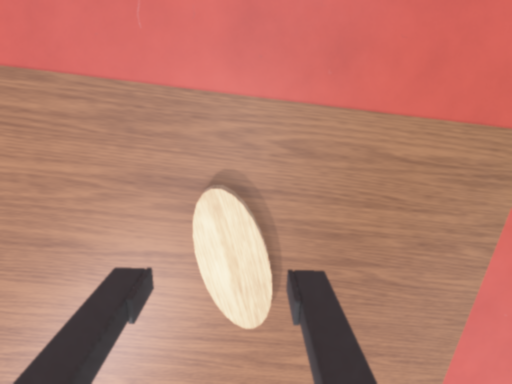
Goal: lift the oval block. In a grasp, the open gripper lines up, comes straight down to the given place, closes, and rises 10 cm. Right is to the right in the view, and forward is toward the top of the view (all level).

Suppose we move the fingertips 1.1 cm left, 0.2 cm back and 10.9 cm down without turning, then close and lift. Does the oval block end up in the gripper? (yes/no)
no
